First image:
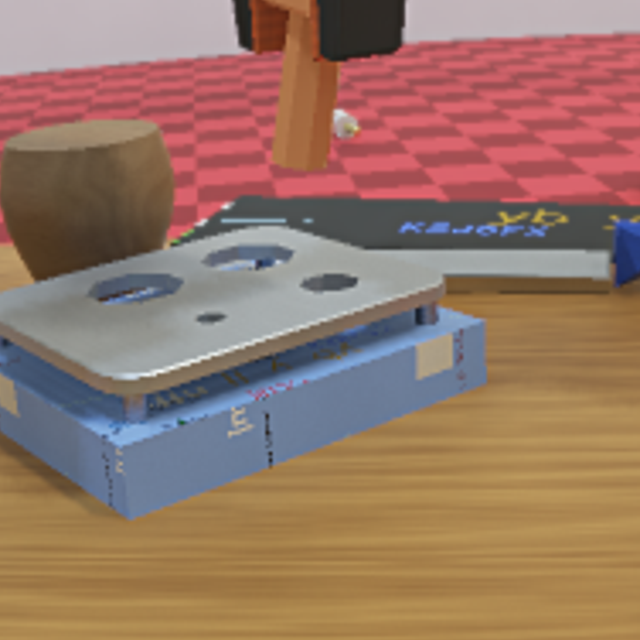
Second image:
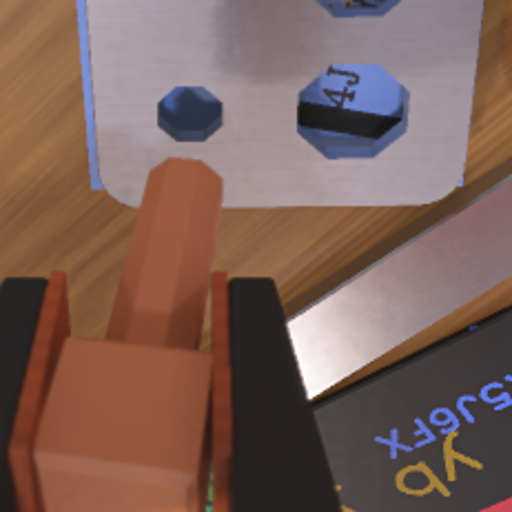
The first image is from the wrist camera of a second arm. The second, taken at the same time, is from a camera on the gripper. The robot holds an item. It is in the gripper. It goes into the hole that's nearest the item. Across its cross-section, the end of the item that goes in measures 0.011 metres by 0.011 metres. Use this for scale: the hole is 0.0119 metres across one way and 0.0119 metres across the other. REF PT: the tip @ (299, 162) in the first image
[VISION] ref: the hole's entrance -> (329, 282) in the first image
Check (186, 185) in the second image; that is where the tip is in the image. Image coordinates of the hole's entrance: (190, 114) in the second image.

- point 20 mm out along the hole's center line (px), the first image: (323, 189)
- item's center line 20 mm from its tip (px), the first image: (312, 65)
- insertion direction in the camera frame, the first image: [0.03, 0.94, 0.35]
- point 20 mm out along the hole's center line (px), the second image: (187, 187)
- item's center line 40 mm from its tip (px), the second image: (126, 468)
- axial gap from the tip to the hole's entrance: 0.0265 m
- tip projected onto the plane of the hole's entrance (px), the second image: (190, 88)
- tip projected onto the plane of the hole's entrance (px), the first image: (307, 289)
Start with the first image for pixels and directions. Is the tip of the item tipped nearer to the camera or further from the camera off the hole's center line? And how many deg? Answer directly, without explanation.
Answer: further, 2°
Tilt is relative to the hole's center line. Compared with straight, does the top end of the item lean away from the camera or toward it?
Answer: toward
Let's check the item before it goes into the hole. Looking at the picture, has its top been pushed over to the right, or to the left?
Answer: Right
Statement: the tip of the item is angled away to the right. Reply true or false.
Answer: false
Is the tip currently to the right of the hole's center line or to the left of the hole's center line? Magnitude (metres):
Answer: left, 0.0046 m
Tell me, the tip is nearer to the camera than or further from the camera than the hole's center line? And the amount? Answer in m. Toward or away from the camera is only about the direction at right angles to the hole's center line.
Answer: nearer, 0.0033 m
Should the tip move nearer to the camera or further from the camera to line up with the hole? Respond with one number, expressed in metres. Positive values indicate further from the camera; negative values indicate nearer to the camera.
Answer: +0.0033
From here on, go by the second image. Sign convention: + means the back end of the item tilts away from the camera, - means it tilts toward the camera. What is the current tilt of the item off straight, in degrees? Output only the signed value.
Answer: +8
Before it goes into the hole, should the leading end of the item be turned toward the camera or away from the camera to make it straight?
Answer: away
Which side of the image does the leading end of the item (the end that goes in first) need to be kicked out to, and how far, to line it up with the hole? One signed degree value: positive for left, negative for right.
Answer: 7°
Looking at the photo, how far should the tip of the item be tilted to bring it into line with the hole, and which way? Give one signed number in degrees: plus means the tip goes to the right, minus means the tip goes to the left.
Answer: -7°
